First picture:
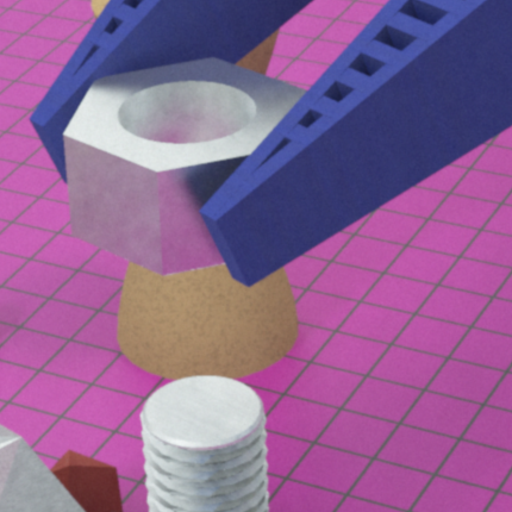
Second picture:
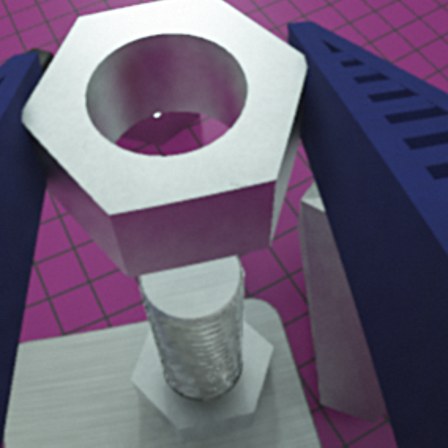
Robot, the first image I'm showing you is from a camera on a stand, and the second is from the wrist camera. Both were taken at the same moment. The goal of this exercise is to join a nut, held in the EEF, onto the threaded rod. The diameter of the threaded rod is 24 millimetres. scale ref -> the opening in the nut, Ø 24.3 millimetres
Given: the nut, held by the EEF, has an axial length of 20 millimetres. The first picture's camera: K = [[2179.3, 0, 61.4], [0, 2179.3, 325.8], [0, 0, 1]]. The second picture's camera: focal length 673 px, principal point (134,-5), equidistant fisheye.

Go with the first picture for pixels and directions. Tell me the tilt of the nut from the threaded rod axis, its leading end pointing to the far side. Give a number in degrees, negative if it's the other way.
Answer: -1
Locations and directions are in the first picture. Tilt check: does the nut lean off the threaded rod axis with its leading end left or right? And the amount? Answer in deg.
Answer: Left, 1°
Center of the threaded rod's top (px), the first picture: (202,408)
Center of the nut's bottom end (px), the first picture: (191,213)
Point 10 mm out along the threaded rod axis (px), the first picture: (200,364)
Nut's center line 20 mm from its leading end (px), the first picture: (186,113)
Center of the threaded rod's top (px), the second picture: (190,274)
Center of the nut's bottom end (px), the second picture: (175,166)
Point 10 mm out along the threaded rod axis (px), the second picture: (187,253)
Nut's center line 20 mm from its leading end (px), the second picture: (166,91)
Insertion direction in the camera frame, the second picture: [0.12, 0.76, 0.64]
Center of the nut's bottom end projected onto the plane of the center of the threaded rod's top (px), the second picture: (190,274)
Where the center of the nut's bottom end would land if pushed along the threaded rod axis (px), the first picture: (202,408)
